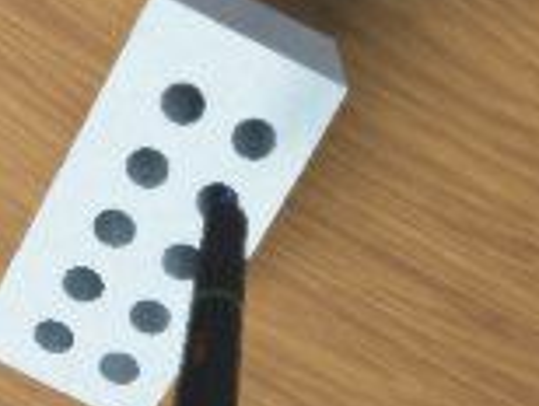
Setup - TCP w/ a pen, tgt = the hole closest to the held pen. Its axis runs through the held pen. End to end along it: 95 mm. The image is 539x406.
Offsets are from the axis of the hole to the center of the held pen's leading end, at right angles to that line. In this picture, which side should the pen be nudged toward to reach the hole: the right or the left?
It should be nudged toward the left.
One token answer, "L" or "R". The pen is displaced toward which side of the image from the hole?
R
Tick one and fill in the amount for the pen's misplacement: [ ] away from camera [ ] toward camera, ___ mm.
Toward camera, 4.2 mm
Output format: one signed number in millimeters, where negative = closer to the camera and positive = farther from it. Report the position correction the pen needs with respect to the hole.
4.2
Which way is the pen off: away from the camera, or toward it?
toward
